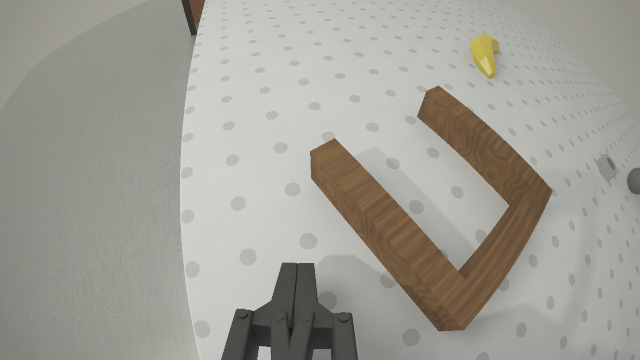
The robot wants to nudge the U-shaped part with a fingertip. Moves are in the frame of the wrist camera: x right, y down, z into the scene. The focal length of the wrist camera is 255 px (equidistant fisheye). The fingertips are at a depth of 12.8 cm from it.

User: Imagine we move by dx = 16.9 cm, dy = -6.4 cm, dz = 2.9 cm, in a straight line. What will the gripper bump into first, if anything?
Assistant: The U-shaped part

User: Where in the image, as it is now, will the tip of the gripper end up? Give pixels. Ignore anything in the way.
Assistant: (520, 162)

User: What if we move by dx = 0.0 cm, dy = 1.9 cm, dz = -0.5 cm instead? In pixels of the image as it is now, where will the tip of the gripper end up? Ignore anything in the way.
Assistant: (298, 310)
